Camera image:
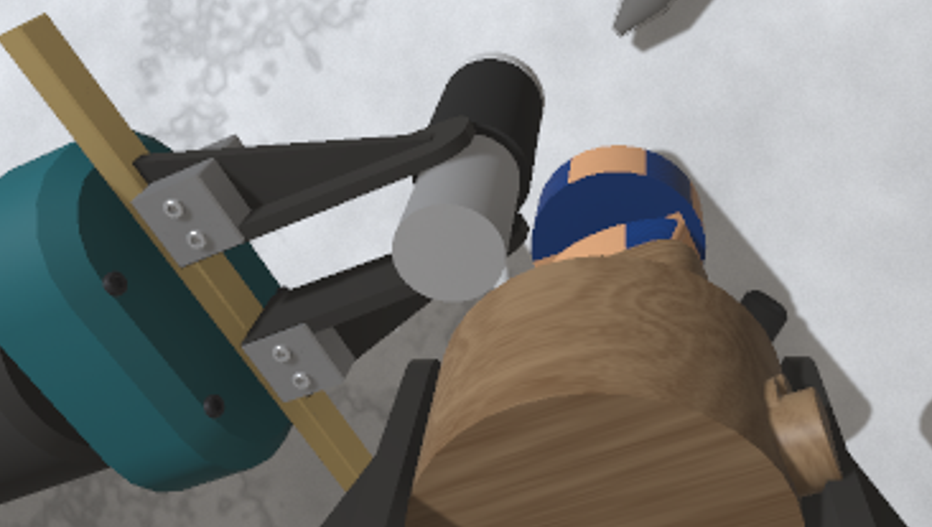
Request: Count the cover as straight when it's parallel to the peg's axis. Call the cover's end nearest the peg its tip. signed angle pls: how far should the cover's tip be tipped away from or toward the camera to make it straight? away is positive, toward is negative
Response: +2°

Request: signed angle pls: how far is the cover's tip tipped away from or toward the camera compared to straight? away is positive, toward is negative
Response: -2°

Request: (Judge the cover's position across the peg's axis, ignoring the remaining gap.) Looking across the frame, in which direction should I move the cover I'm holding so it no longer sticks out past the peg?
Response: To the left.

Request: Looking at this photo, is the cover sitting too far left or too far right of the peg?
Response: It's sitting too far right.

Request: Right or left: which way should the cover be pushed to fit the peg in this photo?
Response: It should be pushed to the left.

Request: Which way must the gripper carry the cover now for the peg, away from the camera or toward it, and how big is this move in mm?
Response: Away from the camera, 15.4 mm.

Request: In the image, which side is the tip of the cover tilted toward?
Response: Right
